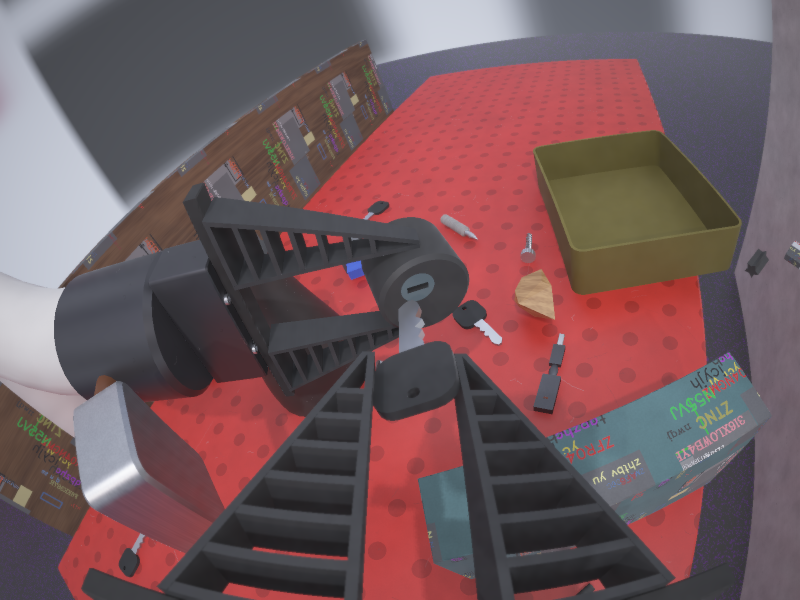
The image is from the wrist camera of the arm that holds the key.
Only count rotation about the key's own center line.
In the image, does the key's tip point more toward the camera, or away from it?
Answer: away
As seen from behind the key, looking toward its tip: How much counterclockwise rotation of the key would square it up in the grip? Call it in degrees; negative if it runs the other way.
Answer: -26
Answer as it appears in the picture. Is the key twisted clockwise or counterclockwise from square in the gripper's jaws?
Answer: counterclockwise
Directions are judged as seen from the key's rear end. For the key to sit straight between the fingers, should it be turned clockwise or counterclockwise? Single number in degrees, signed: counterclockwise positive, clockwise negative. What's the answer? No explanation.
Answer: -26
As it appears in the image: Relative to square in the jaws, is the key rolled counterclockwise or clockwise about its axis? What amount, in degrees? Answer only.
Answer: 26° counterclockwise
